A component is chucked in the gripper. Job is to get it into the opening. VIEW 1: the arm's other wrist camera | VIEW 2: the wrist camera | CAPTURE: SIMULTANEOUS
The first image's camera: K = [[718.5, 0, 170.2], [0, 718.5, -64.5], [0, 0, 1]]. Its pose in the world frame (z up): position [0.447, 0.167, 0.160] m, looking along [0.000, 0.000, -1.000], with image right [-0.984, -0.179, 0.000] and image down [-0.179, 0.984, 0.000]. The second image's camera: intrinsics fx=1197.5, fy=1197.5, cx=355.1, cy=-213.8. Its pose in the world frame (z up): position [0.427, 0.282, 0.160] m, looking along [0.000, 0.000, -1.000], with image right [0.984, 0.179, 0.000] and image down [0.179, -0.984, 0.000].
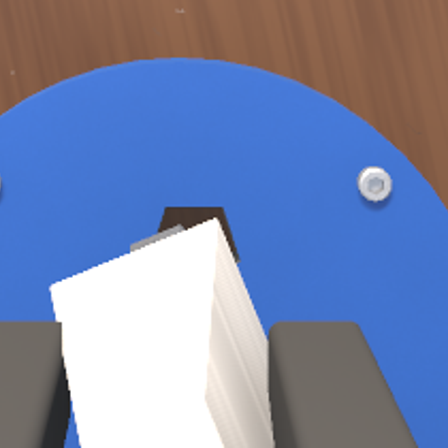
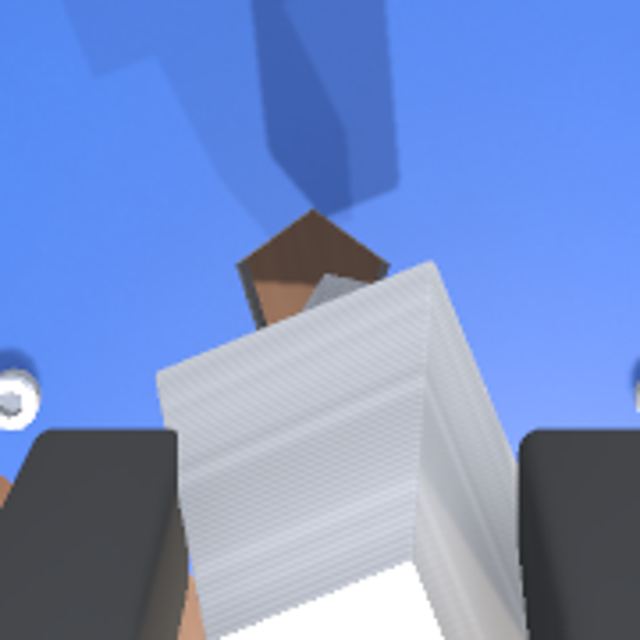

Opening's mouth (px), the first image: (194, 246)
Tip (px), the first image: (169, 266)
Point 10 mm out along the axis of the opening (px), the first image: (196, 270)
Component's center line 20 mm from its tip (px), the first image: (169, 328)
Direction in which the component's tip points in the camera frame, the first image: [0.00, 0.00, 1.00]
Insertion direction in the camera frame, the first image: [0.00, 0.00, 1.00]
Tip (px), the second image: (353, 339)
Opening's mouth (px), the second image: (312, 289)
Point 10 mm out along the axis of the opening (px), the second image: (309, 328)
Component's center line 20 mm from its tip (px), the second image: (353, 444)
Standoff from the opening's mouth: 10.5 mm
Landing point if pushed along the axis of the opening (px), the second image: (354, 297)
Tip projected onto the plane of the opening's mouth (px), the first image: (169, 241)
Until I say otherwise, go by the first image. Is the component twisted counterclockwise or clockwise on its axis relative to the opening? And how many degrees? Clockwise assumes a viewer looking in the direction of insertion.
22° counterclockwise
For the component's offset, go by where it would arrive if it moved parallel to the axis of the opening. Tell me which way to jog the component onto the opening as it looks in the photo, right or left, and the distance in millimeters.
Right, 4.6 millimeters
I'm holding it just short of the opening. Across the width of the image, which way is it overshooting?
To the left.
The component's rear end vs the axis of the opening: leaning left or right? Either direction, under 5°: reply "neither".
neither
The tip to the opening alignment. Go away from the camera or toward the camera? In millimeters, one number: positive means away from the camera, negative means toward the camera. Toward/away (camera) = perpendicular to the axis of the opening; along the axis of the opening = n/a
1.1
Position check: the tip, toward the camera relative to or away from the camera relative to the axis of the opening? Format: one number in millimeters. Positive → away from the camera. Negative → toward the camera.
-1.1
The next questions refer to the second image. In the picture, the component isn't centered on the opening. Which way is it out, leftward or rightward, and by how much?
Rightward, 4.7 mm
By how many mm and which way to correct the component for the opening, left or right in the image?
4.7 mm left
